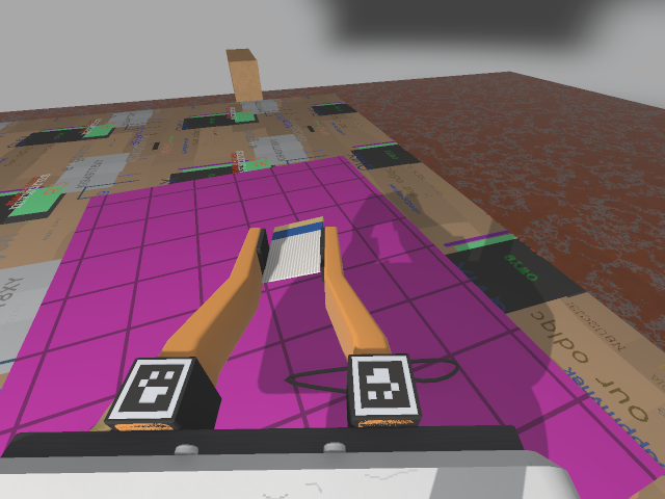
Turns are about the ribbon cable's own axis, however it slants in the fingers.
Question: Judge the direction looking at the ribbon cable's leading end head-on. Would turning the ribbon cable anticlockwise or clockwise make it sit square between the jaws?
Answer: anticlockwise
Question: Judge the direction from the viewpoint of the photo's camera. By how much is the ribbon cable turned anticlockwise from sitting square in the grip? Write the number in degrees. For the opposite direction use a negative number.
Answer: 15
